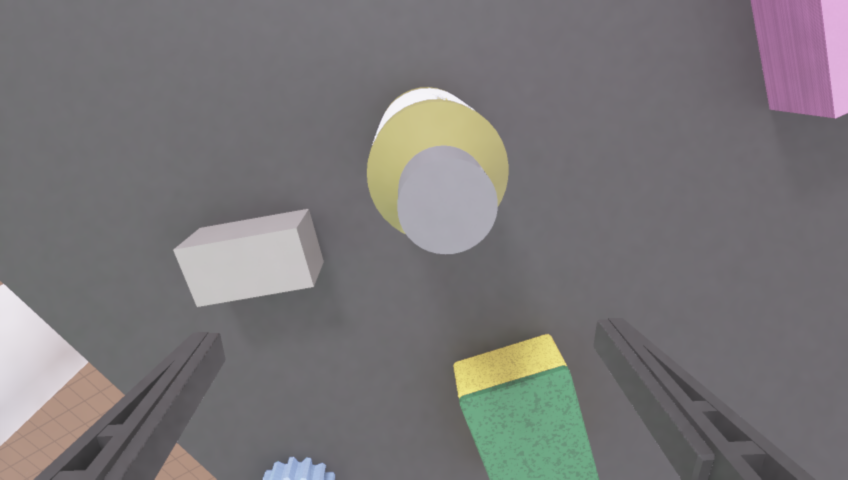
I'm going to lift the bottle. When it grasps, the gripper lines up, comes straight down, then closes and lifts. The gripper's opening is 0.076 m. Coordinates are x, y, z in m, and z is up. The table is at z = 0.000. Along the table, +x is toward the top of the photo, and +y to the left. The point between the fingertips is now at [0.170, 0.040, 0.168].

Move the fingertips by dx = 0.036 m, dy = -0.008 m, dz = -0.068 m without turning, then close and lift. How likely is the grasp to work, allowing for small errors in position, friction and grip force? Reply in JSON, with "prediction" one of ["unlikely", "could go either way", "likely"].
{"prediction": "unlikely"}

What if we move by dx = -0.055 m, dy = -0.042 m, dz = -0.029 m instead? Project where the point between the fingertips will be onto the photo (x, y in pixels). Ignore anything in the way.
[545, 433]

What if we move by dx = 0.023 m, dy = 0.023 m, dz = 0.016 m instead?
[258, 273]

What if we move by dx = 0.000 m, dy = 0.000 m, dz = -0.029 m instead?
[409, 275]
